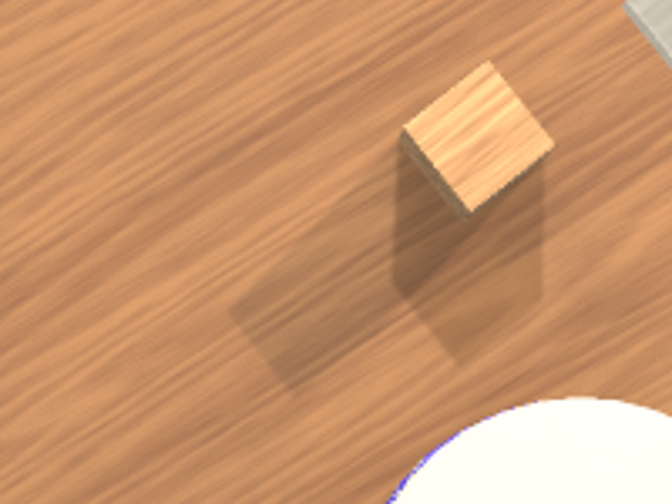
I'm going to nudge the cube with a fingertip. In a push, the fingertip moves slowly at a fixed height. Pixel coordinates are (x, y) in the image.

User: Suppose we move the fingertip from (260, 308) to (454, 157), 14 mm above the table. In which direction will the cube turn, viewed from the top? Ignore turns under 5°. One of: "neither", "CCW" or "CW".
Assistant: neither
